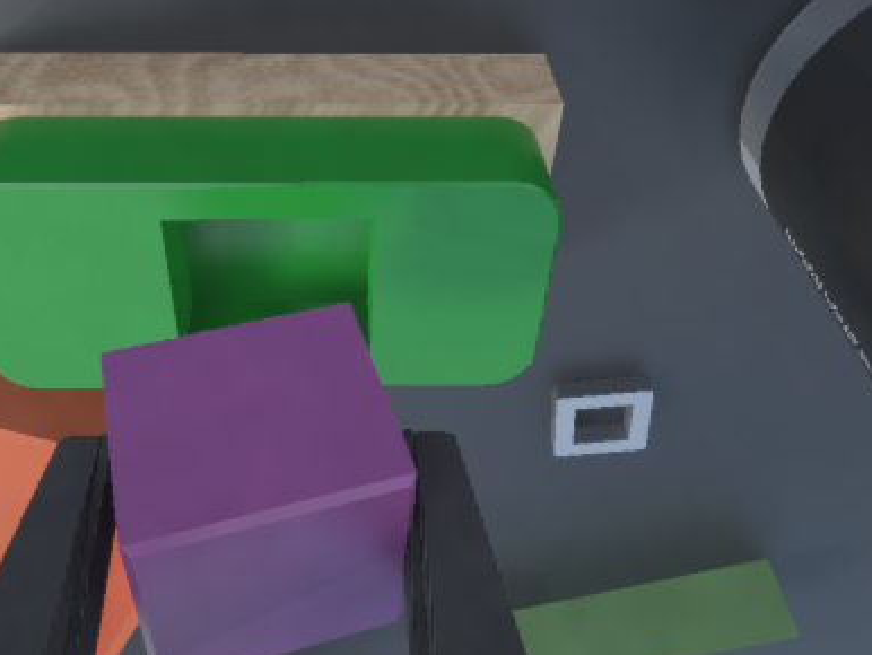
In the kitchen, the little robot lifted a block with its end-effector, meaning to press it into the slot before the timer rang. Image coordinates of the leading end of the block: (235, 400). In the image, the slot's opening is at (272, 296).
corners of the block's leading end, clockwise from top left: (108, 350), (340, 303), (339, 441), (140, 489)
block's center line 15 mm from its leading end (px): (262, 515)
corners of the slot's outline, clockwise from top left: (160, 219), (375, 218), (370, 362), (182, 363)
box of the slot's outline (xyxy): [160, 218, 375, 363]
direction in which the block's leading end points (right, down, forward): [-0.28, -0.60, 0.75]
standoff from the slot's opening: 20.6 mm
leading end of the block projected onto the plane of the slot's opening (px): (248, 275)
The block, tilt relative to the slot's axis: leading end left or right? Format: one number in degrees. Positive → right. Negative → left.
-15.1
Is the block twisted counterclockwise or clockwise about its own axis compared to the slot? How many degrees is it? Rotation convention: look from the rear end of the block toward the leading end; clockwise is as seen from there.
0.0°
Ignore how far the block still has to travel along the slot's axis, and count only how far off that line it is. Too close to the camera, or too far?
Too close.
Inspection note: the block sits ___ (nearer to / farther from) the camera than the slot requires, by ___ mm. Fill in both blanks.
Nearer to, 3.4 mm
